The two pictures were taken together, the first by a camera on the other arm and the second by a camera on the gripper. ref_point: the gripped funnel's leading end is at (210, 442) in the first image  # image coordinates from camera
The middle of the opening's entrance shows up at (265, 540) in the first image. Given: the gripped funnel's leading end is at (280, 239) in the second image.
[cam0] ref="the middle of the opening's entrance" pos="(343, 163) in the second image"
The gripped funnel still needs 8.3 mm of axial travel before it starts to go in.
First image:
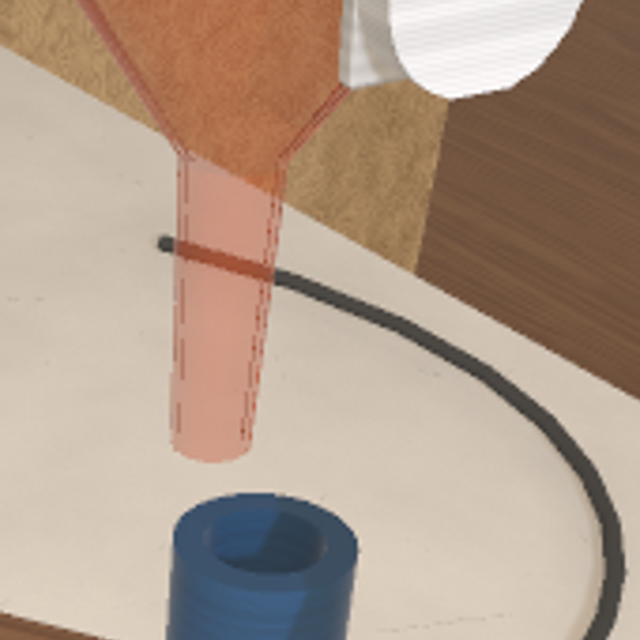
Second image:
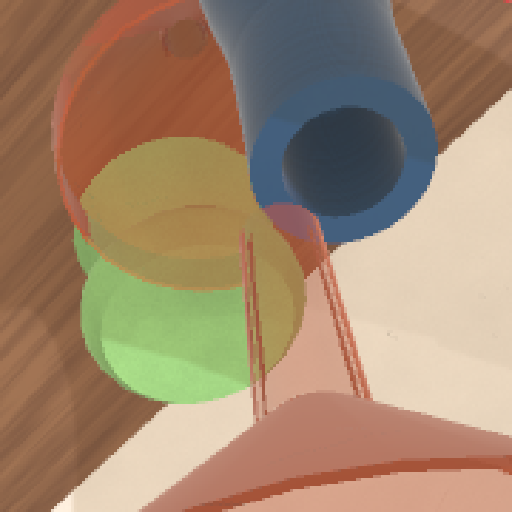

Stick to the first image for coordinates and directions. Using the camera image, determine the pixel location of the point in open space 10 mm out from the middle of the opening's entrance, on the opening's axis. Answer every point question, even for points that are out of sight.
(274, 453)
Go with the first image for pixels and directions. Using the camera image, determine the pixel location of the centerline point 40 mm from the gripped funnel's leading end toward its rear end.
(242, 40)
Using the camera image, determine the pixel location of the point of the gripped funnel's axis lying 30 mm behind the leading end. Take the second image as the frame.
(319, 442)
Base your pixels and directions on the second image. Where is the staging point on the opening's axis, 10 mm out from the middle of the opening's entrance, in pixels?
(357, 217)
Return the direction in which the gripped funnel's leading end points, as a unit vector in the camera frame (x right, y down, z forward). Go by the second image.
[0.00, -0.69, 0.72]
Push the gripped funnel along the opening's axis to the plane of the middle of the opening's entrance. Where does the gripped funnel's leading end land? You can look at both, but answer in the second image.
(271, 194)
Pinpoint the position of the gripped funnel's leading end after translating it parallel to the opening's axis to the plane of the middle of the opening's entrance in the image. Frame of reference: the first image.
(204, 513)
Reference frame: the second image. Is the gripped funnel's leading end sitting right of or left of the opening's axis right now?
left
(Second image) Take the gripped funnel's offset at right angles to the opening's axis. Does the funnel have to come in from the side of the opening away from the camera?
Yes
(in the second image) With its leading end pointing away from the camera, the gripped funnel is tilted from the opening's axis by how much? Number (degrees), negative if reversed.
0
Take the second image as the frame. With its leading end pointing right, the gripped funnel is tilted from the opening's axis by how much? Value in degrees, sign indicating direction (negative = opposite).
0
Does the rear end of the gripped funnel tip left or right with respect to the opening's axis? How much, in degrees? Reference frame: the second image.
0 deg
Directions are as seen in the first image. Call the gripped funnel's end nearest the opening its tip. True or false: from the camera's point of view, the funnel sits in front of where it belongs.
False
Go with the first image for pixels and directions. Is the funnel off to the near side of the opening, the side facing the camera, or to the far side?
far
